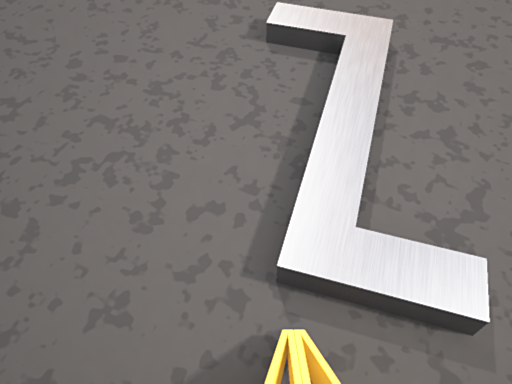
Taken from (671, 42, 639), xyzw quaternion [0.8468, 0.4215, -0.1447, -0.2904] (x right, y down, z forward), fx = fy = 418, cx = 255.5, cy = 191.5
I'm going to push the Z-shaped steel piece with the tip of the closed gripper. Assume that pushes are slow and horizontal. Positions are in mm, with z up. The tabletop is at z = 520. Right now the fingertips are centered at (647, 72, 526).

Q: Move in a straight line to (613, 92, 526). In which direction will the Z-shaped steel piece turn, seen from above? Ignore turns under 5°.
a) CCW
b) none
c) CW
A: c
